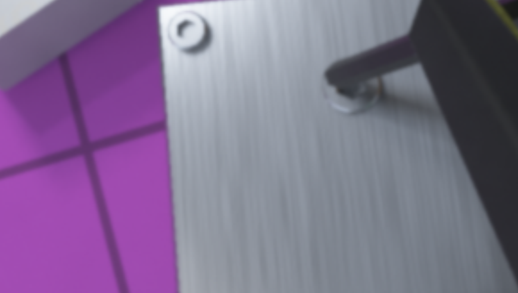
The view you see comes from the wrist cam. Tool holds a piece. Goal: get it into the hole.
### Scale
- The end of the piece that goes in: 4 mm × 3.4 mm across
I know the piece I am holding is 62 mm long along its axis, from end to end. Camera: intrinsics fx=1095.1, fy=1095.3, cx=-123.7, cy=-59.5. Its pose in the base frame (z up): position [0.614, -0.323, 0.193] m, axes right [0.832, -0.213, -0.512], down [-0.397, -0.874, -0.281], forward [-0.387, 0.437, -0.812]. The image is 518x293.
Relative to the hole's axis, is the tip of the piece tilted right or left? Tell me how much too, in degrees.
31° left

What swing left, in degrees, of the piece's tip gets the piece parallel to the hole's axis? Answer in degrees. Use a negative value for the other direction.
-31

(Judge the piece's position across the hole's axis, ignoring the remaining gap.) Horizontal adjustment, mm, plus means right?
1.3 mm

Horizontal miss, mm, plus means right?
-1.3 mm

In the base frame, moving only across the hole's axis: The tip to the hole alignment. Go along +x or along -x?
+x

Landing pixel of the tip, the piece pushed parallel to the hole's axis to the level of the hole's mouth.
(340, 81)

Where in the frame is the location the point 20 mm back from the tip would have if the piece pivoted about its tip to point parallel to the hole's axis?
(310, 49)

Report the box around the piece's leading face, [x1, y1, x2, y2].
[323, 64, 348, 89]

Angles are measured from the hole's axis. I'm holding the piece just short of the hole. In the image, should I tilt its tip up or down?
Down

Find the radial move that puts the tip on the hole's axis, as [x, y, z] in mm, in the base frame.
[1.1, -0.9, 0.0]

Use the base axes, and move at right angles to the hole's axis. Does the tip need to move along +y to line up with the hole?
No

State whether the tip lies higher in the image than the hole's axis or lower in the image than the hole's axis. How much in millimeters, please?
0.5 mm higher

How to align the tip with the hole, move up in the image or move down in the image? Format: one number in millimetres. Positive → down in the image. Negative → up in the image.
0.5

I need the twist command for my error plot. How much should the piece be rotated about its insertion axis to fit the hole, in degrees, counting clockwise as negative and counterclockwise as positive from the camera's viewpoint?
-12°

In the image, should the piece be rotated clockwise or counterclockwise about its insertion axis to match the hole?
clockwise

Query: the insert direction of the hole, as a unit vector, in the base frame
[0.00, 0.00, -1.00]

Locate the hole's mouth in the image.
(350, 84)

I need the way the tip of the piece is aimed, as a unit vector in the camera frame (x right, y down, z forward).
[0.00, 0.27, 0.96]

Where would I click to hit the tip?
(336, 76)

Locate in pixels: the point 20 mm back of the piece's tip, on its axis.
(397, 54)
